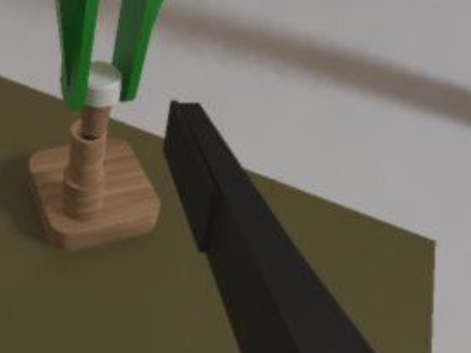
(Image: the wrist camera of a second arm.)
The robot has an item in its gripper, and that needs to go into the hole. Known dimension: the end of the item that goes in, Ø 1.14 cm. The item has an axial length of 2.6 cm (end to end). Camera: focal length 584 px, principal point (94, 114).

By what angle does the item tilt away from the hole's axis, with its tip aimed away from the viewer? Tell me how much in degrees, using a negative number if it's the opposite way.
1
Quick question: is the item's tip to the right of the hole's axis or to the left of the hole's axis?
right
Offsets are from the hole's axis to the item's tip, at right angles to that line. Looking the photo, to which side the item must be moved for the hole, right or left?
Left
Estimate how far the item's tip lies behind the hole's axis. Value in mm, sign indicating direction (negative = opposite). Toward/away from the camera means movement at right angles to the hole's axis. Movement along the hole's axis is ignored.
-13.9
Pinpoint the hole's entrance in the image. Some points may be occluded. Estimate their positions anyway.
(89, 130)
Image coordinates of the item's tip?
(93, 128)
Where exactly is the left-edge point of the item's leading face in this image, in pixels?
(81, 127)
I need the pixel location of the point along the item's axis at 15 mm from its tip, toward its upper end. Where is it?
(97, 97)
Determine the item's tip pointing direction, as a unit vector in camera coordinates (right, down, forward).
[-0.08, 0.75, 0.66]
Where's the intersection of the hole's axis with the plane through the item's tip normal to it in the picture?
(91, 104)
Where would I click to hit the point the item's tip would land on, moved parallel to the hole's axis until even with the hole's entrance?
(90, 155)
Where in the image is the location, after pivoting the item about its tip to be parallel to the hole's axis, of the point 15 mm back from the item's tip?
(97, 97)
